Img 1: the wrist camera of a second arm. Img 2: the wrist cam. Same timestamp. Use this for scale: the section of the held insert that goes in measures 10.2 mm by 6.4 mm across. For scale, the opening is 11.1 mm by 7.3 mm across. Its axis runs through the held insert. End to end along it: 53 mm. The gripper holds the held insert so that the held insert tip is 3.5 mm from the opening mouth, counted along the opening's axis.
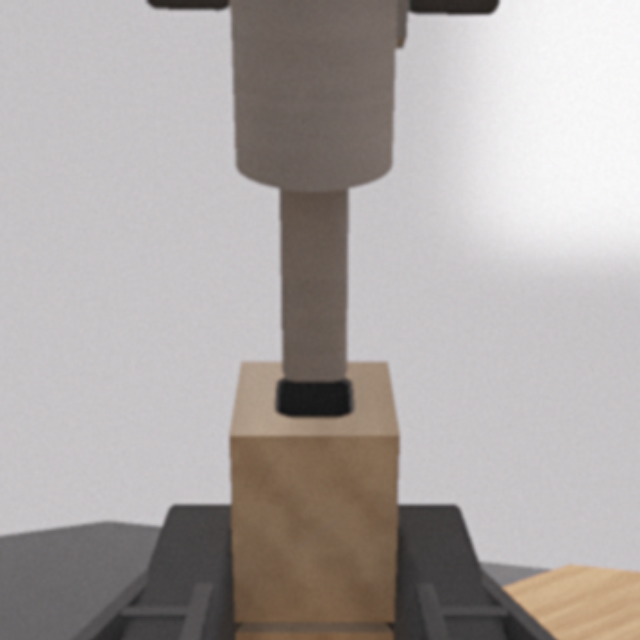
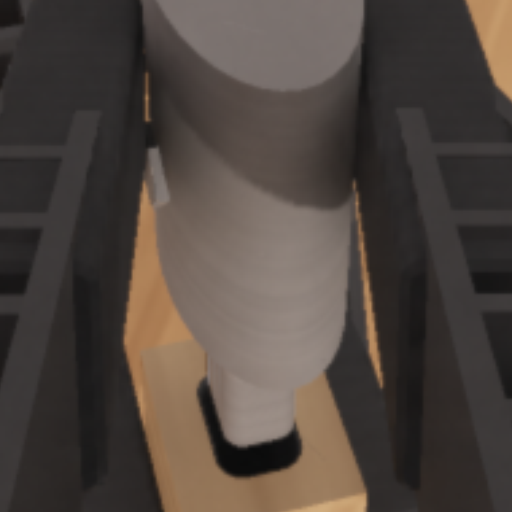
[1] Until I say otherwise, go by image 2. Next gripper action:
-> It's lined up and straight, so slide it straight in.
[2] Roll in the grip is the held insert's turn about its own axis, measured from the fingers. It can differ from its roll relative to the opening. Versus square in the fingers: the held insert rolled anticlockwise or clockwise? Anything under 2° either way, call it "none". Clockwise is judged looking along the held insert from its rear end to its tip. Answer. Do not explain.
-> Anticlockwise
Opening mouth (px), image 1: [314, 395]
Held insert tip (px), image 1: [314, 363]
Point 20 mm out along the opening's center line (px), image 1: [314, 198]
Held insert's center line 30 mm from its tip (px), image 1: [313, 45]
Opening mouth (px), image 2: [248, 418]
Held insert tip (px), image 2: [248, 396]
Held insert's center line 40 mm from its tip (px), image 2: [248, 84]
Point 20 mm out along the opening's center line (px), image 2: [248, 282]
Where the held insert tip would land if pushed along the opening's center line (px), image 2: [248, 419]
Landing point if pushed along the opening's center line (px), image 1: [314, 395]
